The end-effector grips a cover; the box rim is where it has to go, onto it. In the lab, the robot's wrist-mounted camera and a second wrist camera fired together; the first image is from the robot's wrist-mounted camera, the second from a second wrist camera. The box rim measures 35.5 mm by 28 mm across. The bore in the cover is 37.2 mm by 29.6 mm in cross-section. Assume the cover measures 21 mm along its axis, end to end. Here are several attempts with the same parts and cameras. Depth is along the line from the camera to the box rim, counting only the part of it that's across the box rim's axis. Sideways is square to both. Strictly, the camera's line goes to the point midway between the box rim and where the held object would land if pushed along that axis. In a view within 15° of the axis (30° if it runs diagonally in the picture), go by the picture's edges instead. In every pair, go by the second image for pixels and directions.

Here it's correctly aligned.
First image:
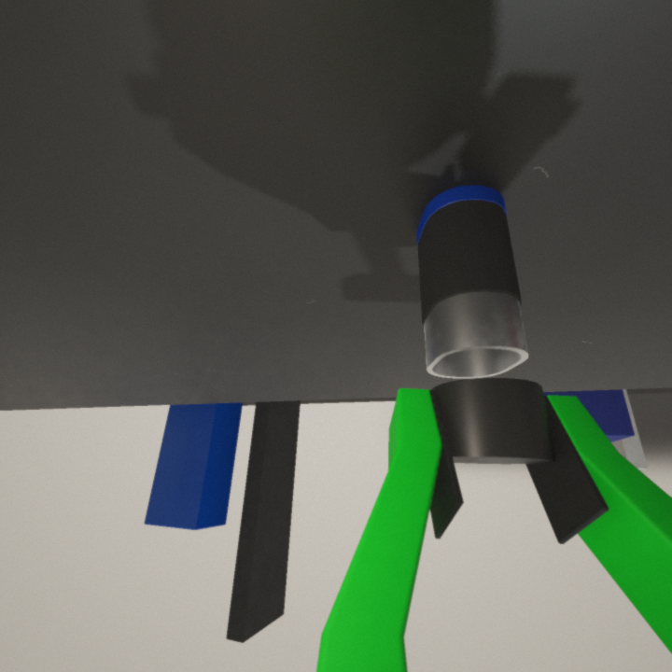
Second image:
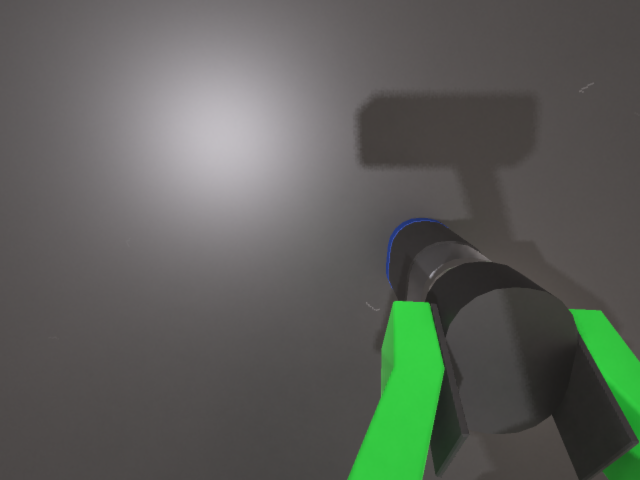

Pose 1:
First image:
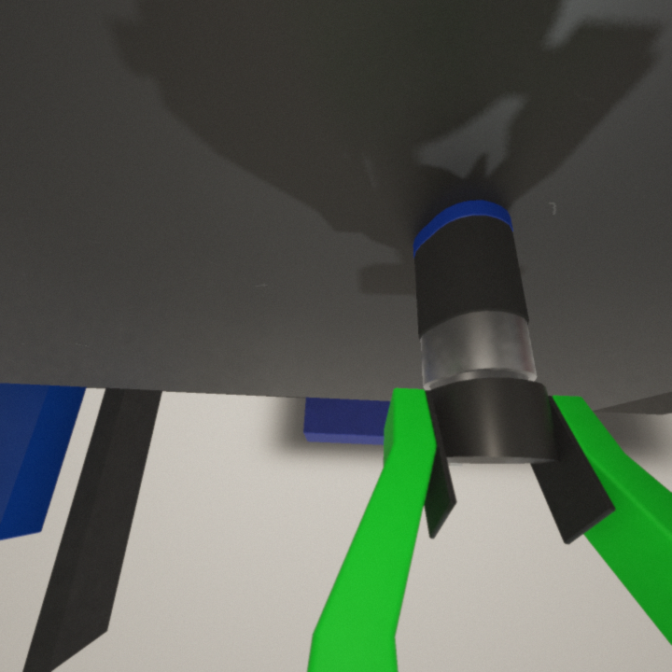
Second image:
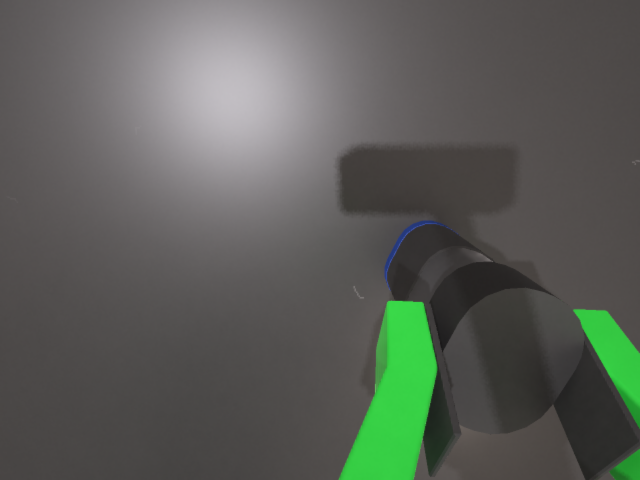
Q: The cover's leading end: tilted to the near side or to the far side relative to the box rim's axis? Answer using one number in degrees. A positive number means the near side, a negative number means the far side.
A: 0
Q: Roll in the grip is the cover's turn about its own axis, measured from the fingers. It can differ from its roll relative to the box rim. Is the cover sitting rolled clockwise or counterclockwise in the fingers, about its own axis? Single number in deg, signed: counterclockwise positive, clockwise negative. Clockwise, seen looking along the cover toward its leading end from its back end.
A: -20
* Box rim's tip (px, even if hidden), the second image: x=471, y=321
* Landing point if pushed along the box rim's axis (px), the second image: x=471, y=321
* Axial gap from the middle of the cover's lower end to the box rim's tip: 3.3 mm

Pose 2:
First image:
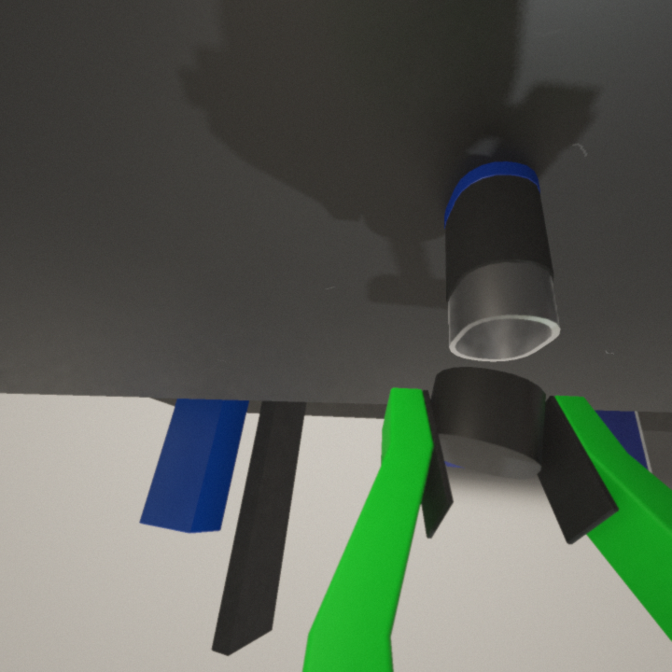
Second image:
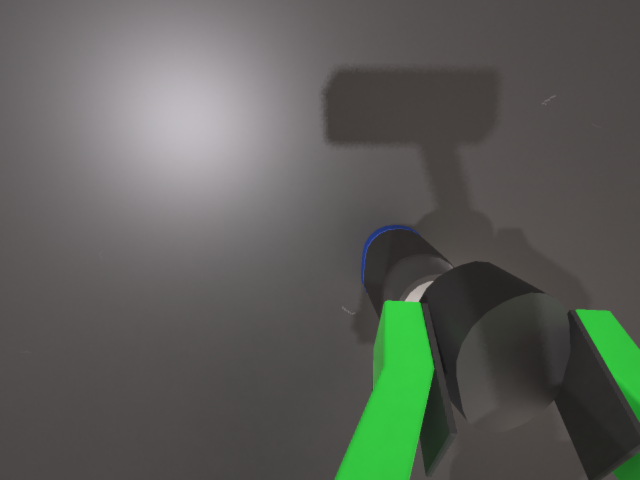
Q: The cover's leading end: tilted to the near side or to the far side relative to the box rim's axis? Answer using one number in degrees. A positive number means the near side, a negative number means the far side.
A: +9
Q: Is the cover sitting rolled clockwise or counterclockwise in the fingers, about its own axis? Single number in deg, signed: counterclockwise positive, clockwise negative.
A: +19
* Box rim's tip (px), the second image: x=436, y=324
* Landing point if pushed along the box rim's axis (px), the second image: x=445, y=301
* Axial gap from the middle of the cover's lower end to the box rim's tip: 15.7 mm

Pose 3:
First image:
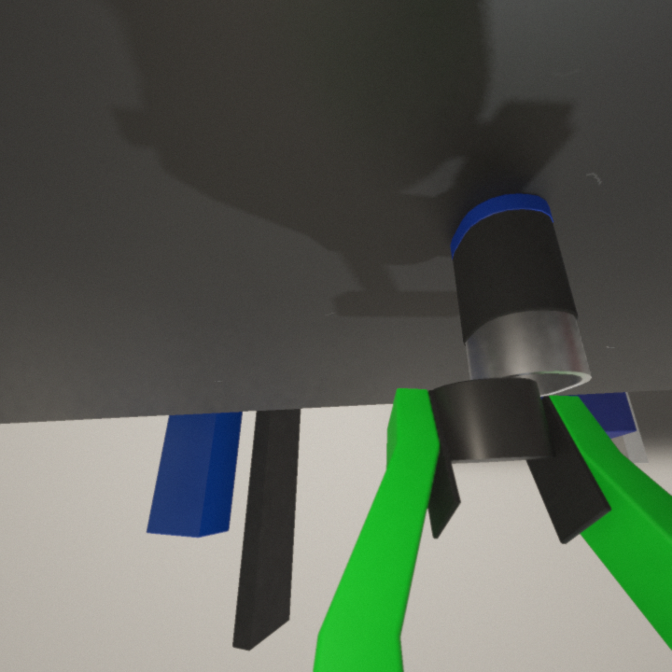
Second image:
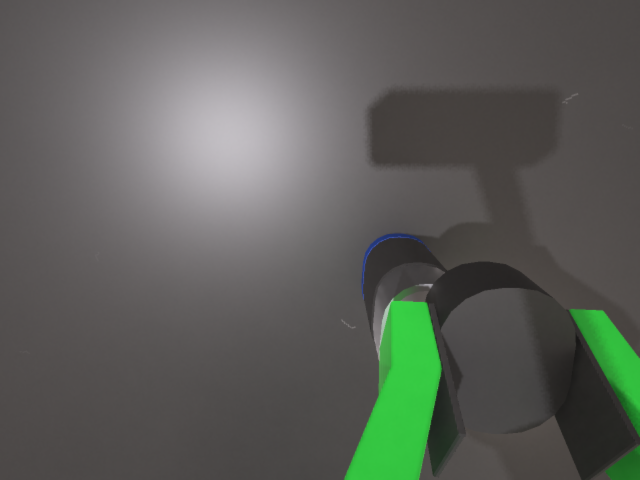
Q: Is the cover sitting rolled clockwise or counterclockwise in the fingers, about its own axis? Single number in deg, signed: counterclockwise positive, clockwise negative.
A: +4
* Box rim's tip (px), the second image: x=427, y=340
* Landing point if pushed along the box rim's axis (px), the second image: x=477, y=324
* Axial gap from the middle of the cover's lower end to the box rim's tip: 1.0 mm

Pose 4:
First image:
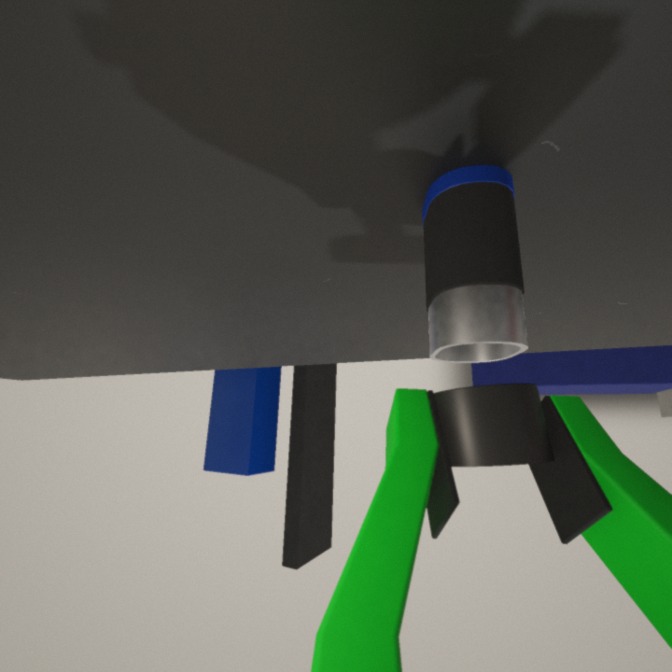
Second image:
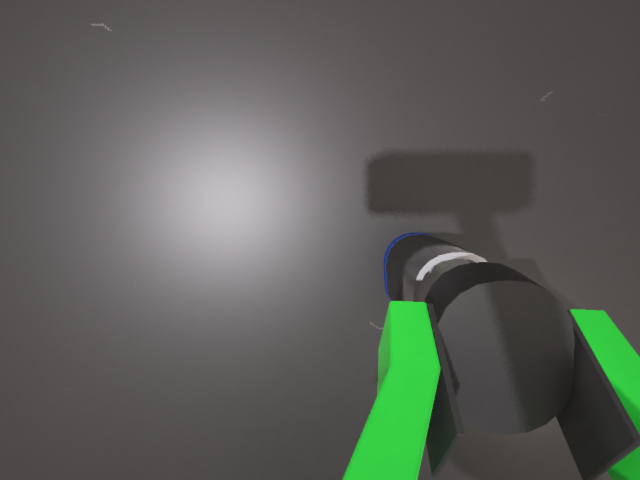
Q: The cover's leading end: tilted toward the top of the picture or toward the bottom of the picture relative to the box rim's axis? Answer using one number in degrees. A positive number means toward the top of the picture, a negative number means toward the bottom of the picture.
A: +3
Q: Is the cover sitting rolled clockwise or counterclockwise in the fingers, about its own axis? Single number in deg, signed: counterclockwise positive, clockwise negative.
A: +7
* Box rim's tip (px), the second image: x=457, y=306
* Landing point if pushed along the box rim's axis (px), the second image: x=463, y=314
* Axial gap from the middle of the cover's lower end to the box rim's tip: 13.7 mm
